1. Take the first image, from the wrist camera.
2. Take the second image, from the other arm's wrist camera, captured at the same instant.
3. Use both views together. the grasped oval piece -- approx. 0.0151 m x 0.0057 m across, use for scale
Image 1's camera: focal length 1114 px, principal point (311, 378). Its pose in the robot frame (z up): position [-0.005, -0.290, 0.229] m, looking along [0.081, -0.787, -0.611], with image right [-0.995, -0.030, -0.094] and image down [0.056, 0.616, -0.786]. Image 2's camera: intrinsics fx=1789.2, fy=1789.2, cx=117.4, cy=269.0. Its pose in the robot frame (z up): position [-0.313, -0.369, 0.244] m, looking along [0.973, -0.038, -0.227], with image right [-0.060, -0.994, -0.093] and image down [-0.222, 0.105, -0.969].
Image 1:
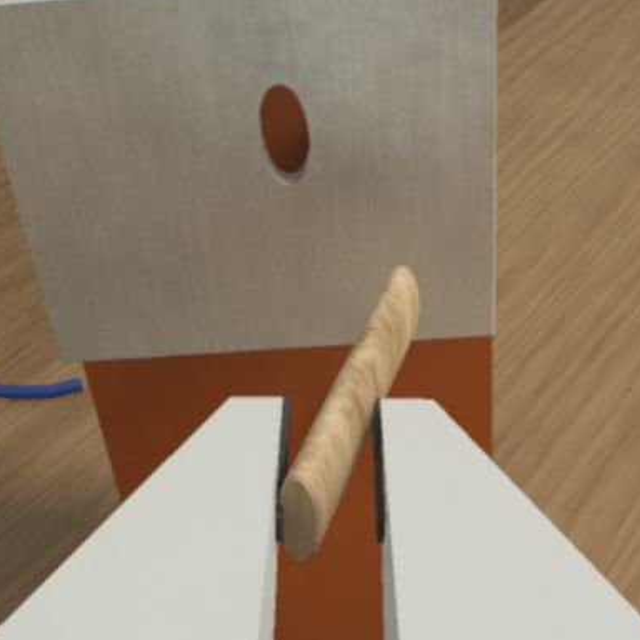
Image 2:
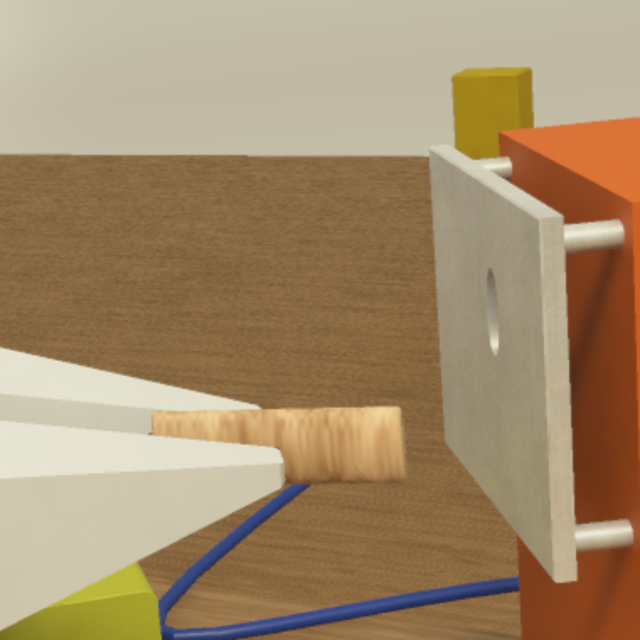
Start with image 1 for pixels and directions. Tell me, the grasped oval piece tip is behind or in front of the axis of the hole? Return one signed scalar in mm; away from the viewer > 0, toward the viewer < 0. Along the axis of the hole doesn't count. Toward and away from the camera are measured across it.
17
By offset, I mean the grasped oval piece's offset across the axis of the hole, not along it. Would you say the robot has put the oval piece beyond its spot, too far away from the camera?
Yes
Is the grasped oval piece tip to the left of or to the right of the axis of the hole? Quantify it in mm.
18 mm right
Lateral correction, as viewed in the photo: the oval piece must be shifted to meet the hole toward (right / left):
Left
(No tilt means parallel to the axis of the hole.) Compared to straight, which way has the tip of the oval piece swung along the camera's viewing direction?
Toward the camera
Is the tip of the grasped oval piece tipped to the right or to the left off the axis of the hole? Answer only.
Right
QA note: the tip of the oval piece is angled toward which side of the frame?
Right
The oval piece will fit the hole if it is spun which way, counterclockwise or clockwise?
counterclockwise
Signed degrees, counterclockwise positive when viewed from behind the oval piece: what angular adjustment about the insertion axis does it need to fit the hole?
+5
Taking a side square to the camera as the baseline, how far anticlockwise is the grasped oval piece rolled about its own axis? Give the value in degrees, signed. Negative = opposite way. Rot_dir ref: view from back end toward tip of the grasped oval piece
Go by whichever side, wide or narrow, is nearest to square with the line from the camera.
18
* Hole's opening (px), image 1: (284, 136)
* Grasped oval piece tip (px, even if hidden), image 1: (401, 305)
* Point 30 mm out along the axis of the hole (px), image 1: (275, 234)
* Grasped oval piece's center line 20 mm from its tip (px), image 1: (362, 387)
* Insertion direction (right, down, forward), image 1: [0.02, -0.62, 0.79]
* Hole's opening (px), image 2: (492, 311)
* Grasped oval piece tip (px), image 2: (403, 445)
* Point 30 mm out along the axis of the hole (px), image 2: (336, 328)
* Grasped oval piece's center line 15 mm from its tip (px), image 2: (322, 446)
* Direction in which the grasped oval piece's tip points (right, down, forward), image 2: [0.97, -0.04, -0.26]
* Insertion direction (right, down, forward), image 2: [0.99, -0.11, 0.05]
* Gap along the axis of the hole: 22 mm
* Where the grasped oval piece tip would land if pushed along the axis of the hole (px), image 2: (522, 431)
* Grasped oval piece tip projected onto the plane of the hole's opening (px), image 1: (395, 231)
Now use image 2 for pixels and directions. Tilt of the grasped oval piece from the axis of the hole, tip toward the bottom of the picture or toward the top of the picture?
Down
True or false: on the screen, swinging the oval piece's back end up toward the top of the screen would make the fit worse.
True
